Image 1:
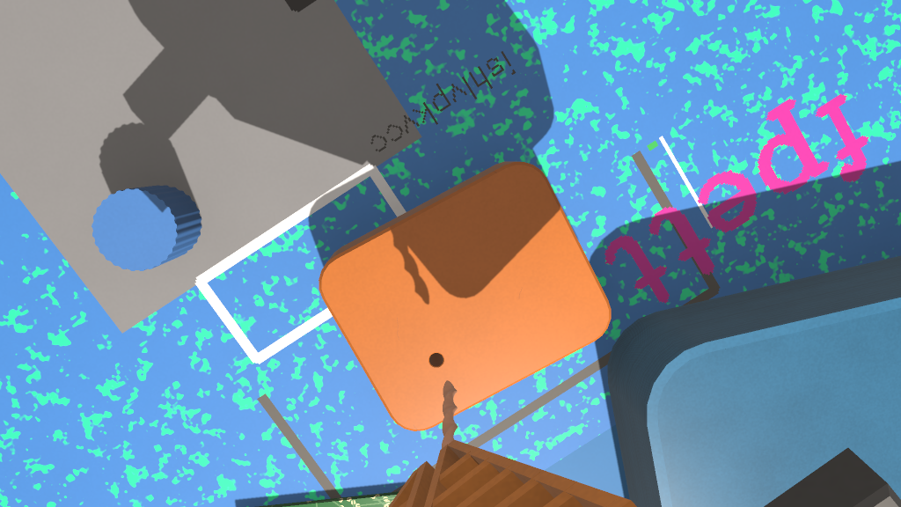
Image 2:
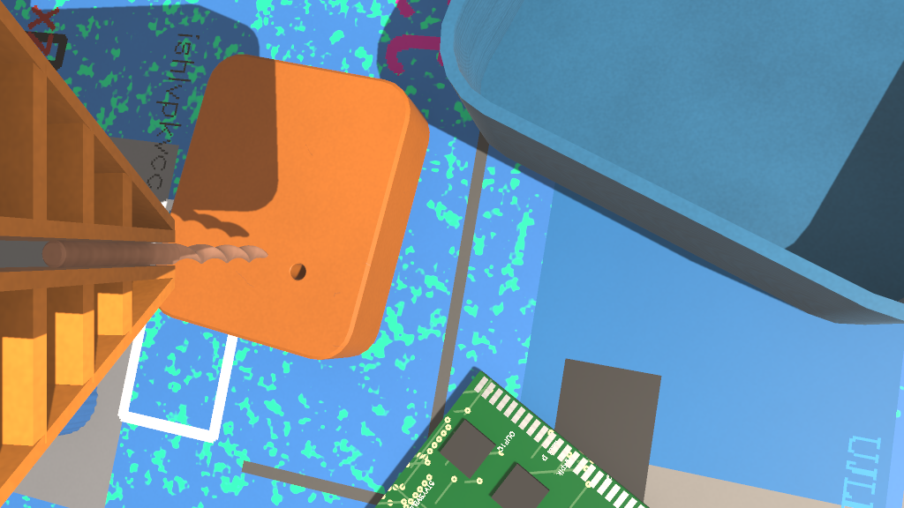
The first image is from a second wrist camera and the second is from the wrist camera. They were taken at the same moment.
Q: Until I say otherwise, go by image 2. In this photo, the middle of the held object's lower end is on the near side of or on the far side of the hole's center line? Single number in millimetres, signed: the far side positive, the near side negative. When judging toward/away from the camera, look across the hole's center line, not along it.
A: -1.1
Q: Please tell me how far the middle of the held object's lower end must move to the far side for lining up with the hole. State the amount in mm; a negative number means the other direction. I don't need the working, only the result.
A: 1.1
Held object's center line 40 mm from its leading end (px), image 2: [109, 254]
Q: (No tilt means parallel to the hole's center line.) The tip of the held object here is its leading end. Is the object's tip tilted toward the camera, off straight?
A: No.
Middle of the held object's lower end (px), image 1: [450, 386]
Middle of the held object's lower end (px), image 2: [260, 254]
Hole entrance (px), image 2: [297, 271]
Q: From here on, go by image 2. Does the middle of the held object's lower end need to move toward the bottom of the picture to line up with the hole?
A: Yes
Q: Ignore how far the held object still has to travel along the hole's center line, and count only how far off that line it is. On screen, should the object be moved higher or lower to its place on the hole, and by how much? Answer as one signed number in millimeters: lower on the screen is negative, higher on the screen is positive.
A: -1.8 mm
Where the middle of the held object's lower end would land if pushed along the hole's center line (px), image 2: [304, 264]
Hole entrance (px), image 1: [436, 360]
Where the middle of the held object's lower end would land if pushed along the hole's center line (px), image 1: [445, 360]
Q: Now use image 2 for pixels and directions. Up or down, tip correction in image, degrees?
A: Down 6°
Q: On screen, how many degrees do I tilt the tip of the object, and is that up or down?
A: 6°, down
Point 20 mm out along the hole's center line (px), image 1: [440, 388]
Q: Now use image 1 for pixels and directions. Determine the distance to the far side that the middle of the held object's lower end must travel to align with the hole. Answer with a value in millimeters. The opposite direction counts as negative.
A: -0.4
